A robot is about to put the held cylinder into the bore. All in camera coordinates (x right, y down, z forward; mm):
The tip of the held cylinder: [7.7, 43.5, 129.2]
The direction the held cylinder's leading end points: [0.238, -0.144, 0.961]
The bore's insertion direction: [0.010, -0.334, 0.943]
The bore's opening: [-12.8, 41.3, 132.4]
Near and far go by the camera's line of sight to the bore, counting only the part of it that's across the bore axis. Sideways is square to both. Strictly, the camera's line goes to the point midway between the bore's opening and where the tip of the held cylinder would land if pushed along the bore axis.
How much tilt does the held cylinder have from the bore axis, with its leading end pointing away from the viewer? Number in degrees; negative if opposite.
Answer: 10

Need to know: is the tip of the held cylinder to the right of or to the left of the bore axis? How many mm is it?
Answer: Right, 21 mm

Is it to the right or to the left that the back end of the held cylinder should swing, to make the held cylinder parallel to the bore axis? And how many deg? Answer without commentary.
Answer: Right, 14 deg
